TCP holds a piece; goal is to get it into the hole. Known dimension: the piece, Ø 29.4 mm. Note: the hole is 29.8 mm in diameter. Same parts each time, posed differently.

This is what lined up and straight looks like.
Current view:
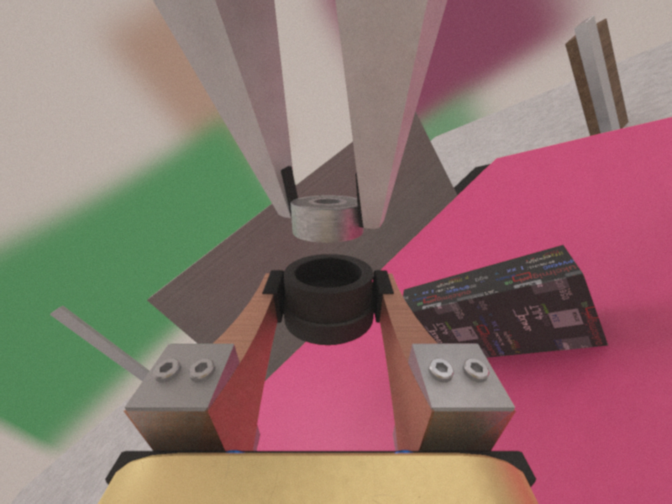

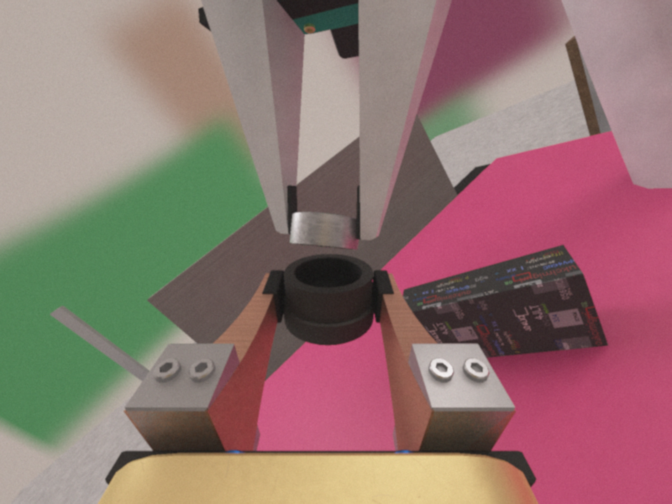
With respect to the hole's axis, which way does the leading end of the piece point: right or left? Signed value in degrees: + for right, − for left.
-6
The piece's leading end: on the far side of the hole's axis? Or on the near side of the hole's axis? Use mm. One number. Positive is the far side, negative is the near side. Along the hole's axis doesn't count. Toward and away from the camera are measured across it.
1.0
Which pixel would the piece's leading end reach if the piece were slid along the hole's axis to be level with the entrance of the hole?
(324, 269)

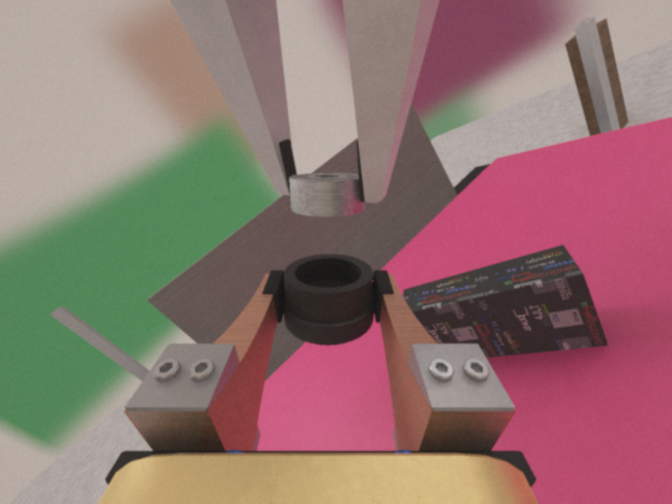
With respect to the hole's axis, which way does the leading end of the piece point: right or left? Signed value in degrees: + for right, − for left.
0
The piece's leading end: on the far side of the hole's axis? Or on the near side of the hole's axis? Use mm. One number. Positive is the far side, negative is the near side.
-0.1
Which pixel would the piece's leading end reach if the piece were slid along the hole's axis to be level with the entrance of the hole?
(328, 270)
